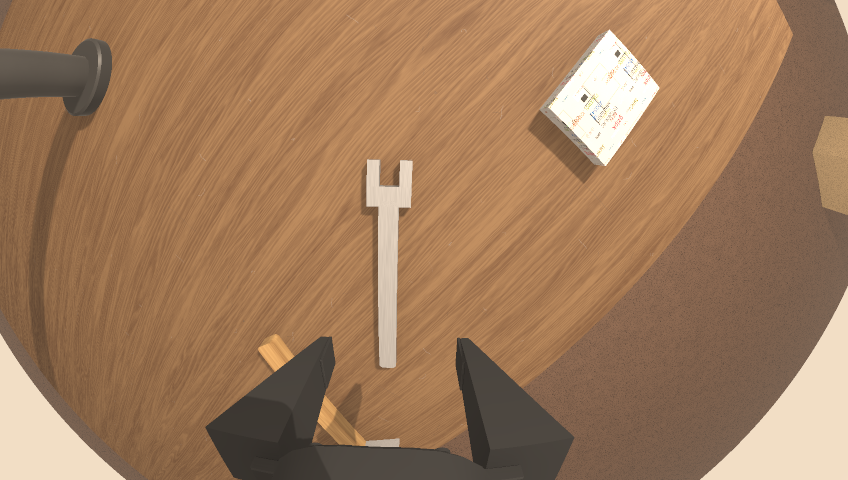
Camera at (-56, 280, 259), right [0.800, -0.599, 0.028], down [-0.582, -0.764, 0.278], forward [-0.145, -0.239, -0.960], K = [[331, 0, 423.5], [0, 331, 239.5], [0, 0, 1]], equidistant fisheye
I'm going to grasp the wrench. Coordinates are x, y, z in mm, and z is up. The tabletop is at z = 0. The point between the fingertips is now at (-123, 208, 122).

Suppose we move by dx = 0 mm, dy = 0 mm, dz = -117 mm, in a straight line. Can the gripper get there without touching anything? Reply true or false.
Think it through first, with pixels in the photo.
Path of the gripper's tip: (394, 351) to (401, 268)
Height above the table: 122 mm to 6 mm
Nothing is in the way.
Answer: true

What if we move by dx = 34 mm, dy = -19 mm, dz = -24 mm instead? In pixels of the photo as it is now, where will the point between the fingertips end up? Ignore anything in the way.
(465, 319)

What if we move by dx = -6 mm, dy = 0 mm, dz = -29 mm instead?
(389, 328)

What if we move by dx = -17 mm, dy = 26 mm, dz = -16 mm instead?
(340, 317)
